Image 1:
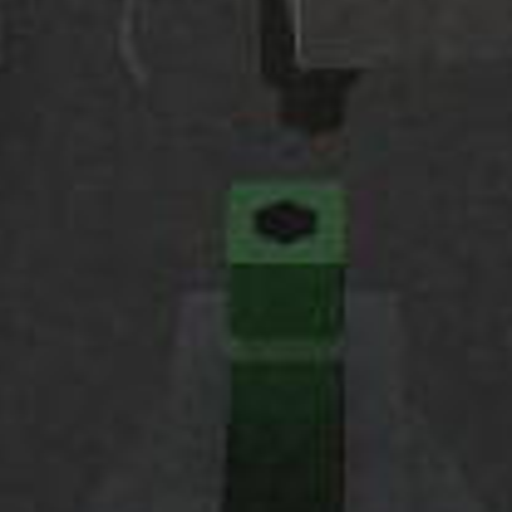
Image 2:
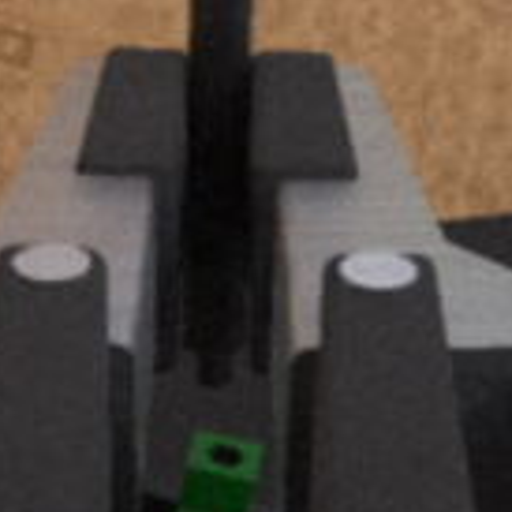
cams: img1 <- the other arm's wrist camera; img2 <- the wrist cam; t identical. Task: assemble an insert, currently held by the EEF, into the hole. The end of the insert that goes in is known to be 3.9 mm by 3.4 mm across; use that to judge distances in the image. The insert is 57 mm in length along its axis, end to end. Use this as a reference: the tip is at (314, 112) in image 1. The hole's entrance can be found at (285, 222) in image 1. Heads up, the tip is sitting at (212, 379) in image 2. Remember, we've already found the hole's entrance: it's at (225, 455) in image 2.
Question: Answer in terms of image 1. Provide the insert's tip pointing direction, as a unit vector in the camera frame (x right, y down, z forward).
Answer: [-0.01, 0.79, 0.61]

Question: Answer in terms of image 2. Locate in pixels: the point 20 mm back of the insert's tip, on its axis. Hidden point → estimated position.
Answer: (216, 198)

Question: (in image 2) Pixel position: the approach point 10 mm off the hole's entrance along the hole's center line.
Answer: (243, 378)

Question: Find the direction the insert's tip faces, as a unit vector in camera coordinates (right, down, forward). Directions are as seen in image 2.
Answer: [-0.02, 0.96, 0.27]

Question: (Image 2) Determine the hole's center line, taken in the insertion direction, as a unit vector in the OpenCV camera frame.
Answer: [-0.18, 0.94, 0.28]

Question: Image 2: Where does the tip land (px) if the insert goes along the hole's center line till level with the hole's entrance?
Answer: (194, 458)

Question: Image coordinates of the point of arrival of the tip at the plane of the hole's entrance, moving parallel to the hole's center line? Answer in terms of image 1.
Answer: (315, 256)

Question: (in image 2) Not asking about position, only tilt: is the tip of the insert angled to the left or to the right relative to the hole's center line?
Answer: right

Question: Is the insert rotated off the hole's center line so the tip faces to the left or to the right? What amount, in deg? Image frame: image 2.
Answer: 9.2° right

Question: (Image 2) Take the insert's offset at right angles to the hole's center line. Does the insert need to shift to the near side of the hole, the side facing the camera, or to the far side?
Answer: far

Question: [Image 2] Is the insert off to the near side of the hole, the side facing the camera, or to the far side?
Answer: near

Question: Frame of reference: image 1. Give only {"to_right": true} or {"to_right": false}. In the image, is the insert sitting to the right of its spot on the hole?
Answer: {"to_right": true}

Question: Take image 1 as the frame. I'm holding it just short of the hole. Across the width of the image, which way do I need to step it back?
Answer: To the left.
